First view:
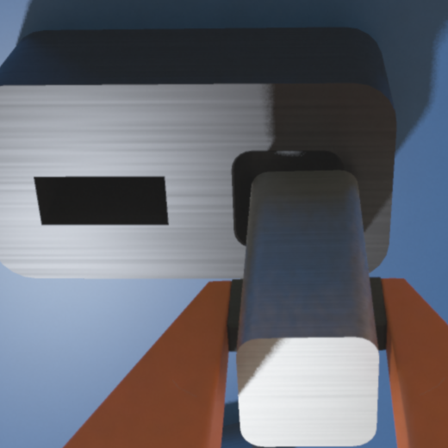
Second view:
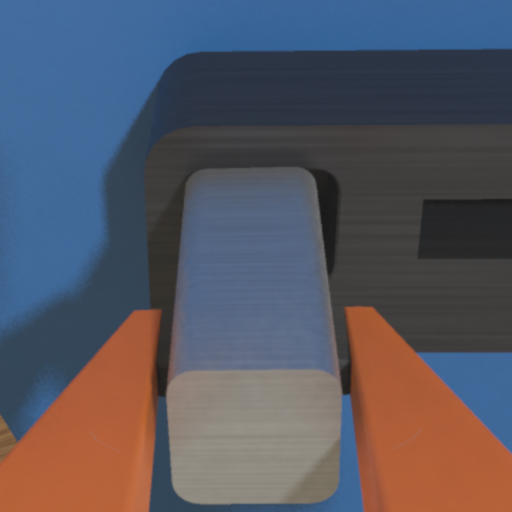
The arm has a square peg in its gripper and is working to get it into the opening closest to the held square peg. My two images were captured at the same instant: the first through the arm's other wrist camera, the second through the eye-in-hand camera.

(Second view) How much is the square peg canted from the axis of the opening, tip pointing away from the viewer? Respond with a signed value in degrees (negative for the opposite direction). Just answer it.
0
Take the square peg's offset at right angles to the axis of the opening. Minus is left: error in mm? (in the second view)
-3 mm
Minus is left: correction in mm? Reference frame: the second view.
3 mm
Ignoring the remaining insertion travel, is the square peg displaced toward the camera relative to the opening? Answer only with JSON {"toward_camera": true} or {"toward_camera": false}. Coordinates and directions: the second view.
{"toward_camera": true}
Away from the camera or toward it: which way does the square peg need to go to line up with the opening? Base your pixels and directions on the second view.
away
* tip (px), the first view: [305, 218]
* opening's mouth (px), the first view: [287, 200]
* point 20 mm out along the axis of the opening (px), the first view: [286, 250]
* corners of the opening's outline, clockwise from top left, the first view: [232, 152], [342, 152], [339, 246], [236, 246]
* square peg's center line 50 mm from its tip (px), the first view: [307, 371]
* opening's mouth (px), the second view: [272, 229]
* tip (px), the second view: [251, 226]
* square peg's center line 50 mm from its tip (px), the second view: [254, 411]
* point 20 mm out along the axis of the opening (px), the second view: [274, 291]
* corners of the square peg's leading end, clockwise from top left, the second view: [184, 169], [316, 166], [314, 280], [189, 282]
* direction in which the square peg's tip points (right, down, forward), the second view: [0.04, -0.54, 0.84]
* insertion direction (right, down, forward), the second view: [0.04, -0.54, 0.84]
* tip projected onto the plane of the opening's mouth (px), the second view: [251, 217]
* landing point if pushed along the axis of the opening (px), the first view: [304, 211]
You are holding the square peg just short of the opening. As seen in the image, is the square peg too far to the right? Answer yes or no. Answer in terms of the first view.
Yes
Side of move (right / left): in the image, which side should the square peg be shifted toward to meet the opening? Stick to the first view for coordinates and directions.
Left
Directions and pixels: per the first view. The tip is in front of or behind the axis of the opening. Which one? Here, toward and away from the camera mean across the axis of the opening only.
behind
